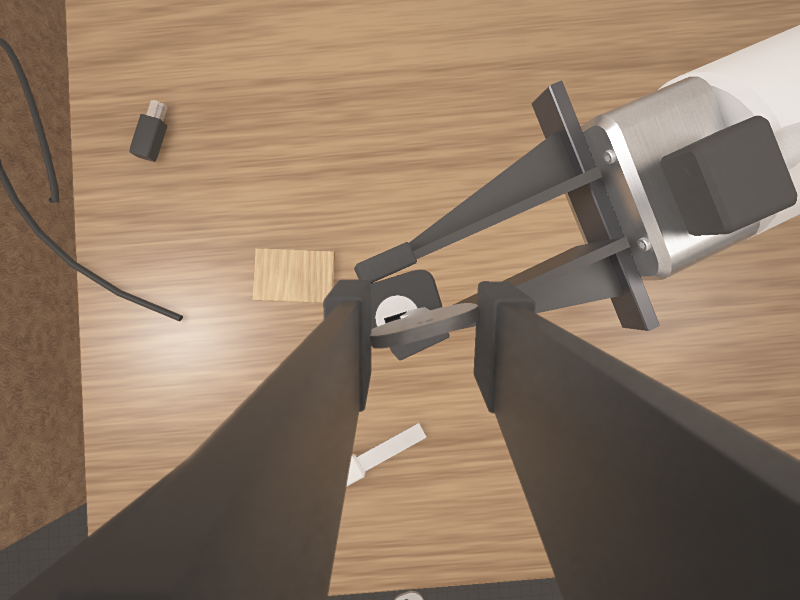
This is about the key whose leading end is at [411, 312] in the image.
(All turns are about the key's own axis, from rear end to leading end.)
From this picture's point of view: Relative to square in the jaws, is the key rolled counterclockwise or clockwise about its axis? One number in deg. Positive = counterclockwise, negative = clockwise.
16

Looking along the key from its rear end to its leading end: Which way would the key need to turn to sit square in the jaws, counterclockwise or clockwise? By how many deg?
clockwise, 16°

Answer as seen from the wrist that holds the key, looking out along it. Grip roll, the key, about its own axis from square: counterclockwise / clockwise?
counterclockwise
